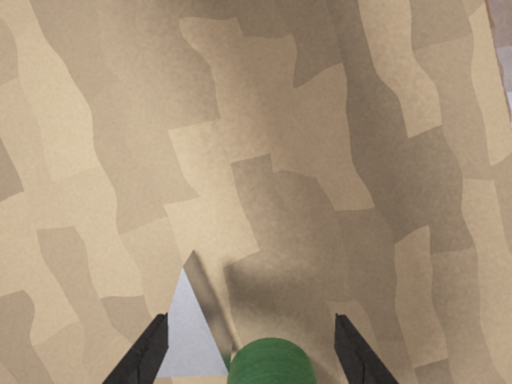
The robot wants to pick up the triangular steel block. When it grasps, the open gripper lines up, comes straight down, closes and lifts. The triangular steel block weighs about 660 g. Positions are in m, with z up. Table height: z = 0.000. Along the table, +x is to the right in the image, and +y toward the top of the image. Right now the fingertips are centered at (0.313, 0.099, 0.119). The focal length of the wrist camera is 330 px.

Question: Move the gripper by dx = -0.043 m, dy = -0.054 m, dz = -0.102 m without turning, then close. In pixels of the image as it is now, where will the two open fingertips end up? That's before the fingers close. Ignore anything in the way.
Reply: (147, 325) and (240, 326)

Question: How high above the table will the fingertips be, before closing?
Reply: 0.017 m

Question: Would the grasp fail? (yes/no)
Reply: no

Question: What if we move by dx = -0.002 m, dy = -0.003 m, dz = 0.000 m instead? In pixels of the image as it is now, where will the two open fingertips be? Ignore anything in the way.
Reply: (163, 336) and (329, 337)

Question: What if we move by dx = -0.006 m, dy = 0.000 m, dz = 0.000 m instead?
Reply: (153, 330) and (320, 330)
